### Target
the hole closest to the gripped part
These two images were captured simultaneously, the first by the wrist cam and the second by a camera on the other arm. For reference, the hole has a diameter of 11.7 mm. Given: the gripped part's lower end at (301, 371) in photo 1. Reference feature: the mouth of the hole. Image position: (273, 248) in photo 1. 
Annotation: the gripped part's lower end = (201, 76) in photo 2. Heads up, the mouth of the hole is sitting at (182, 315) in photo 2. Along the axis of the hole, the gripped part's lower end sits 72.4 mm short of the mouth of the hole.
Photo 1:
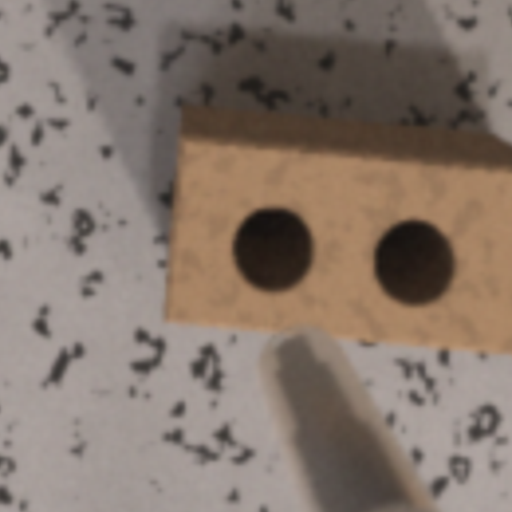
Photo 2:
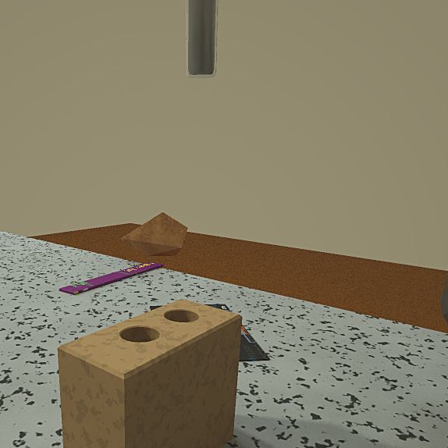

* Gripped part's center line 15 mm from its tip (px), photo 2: (201, 15)
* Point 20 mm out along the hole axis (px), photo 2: (183, 256)
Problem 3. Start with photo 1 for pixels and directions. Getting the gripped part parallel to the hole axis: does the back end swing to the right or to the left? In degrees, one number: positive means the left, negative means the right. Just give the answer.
3
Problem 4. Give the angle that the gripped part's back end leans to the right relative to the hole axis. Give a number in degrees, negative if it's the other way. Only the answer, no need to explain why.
3
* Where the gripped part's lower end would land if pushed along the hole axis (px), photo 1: (261, 229)
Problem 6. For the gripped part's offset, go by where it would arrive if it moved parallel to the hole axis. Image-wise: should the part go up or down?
Down
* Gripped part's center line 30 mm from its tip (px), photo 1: (357, 490)
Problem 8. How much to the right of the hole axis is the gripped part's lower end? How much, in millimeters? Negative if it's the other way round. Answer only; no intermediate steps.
-1.7
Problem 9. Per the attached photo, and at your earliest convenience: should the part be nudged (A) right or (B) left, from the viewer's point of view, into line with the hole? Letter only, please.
A
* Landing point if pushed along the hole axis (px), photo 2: (191, 315)
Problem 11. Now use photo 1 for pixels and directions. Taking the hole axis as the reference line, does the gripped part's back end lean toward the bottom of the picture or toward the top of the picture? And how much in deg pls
0°
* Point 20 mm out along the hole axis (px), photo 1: (282, 279)
